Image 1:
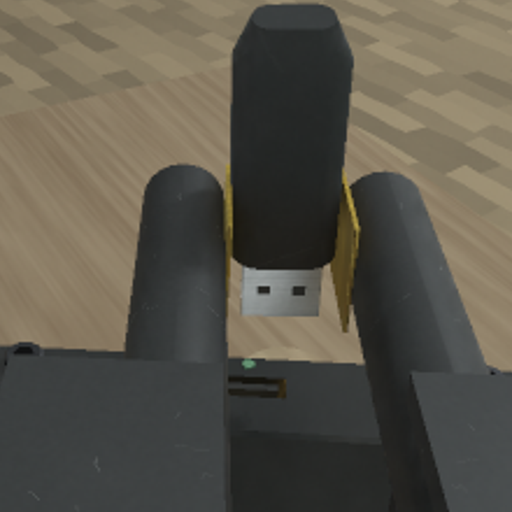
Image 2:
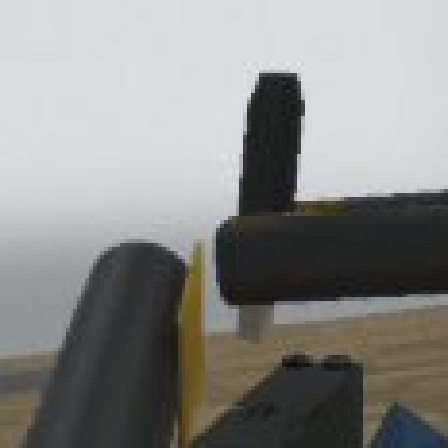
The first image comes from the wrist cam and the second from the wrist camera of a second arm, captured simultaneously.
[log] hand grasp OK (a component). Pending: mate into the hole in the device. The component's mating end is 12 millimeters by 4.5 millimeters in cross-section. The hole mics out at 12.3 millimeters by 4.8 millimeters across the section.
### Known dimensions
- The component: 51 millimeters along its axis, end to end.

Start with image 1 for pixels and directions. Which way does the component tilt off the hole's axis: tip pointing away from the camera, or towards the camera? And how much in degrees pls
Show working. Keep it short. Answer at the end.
If it were straight, the component would be seen about 52° from end-on
It's seen about 45° from end-on
Its top leans 52 - 45 = 7° towards the camera, so its tip points away from the camera
Answer: Away, 7 deg
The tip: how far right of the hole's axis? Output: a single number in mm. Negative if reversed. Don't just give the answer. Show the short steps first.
Tip at (279, 306), hole at (248, 386)
Gap along the axis ≈ 14.7 mm
Pushed straight in, it lands at (273, 378)
Its miss has a component of 24.9 px right
Scale that way ≈ 6.21 px/mm
Offset = 24.9 / 6.21 = 4.0 mm
Answer: 4.0
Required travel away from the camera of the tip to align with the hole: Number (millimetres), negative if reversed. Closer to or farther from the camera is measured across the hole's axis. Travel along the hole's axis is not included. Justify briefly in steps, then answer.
Image 1: tip at (279, 306), hole at (248, 386)
Image 2: tip at (254, 333), hole at (261, 411)
Let g be the gap along the axis, d the offset away from image 1's camera, and s the offset to the right in image 1
s ≈ 4.0 mm
In image 1 it looks 12.5 mm out along the axis: 0.74 g + 0.67 d - 0.01 s = 12.5
In image 2 it looks -0.9 mm across the axis (right is positive): -0.94 d + 0.34 s = -0.9
Solving: g = 14.8 mm, d = 2.4 mm
Answer: -2.4
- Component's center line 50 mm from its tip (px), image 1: (293, 25)
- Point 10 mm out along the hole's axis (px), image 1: (251, 338)
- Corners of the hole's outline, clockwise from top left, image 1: (210, 374), (286, 378), (286, 398), (209, 394)
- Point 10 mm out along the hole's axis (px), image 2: (260, 361)
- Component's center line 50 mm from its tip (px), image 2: (278, 80)
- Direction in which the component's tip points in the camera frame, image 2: [-0.10, 0.97, 0.23]
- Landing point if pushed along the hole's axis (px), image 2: (257, 405)
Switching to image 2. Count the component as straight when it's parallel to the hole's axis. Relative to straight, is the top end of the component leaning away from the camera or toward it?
It leans 4 degrees toward the camera.
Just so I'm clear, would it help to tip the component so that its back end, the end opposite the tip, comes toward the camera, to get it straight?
No
